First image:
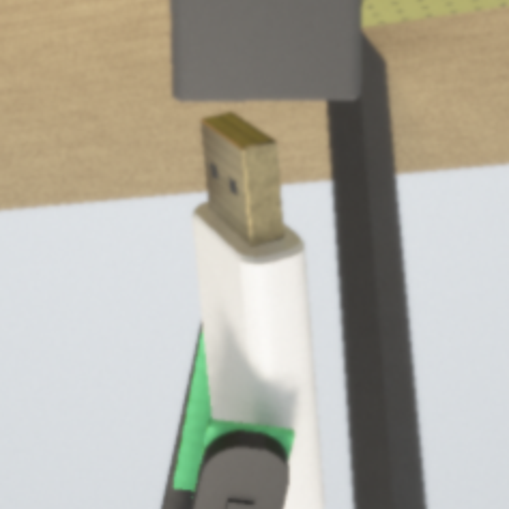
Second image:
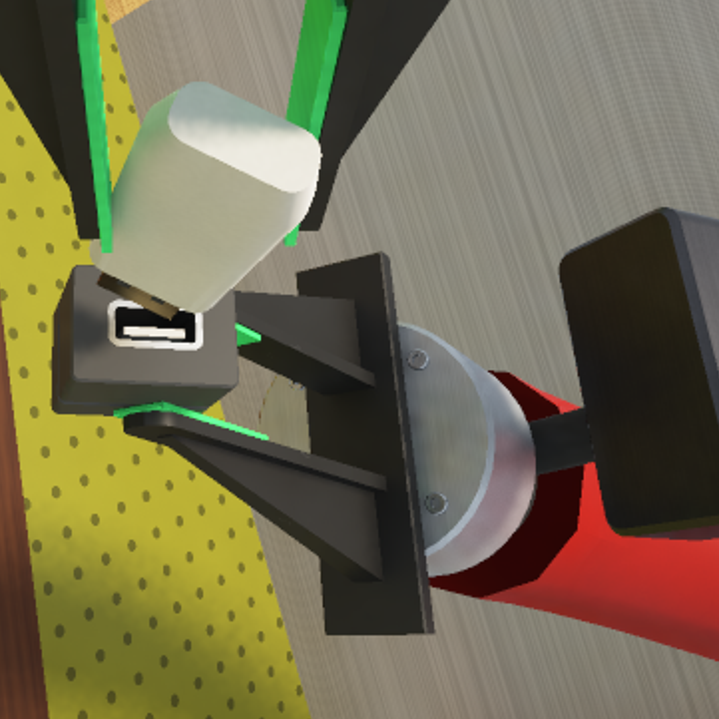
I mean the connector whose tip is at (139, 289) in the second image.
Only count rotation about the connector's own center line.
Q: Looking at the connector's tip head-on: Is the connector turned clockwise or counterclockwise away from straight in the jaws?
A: Counterclockwise
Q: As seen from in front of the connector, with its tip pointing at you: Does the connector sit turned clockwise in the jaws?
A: No
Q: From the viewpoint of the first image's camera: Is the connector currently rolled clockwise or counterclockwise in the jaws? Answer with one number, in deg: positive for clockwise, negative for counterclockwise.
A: -25
